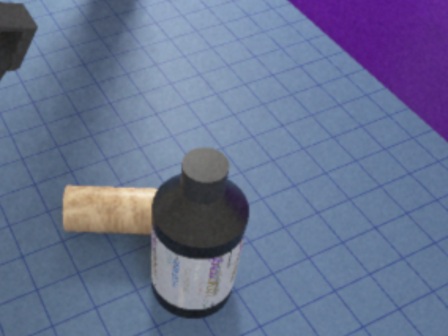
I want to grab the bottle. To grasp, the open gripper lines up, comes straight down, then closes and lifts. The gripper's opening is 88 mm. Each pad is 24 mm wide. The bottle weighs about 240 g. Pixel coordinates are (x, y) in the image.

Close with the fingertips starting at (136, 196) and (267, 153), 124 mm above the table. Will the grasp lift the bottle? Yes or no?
Yes
